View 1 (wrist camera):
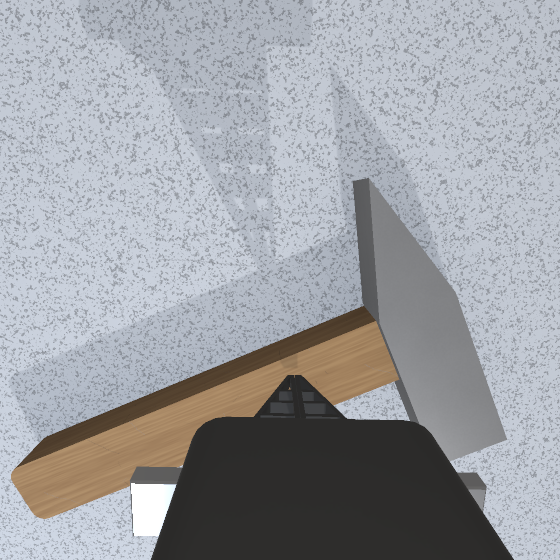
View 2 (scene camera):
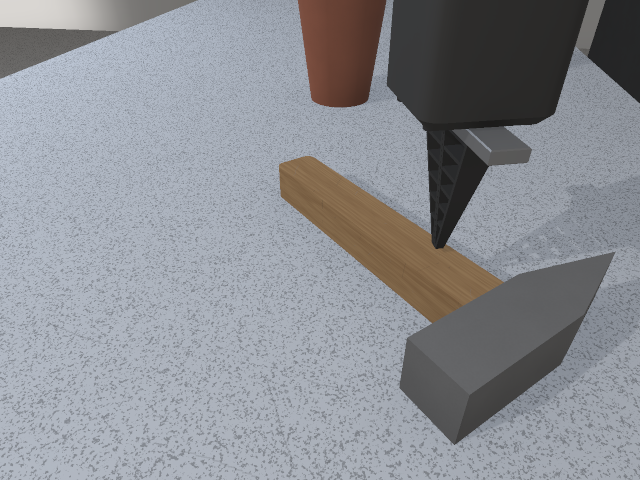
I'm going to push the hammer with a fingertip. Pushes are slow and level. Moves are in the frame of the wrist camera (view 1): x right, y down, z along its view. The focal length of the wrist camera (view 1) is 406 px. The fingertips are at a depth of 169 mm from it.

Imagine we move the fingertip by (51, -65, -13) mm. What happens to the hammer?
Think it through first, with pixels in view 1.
The push goes from (294, 379) to (428, 217).
In view 1, it goes mostly up.
The center of mass is at (400, 345). Projected to the push's height, it's at (409, 355).
The push's line passes left of the center of mass.
Pushing up, left of the center of mass, turns it clockwise.
Answer: It slides, and turns clockwise by about 20° (seen from above).
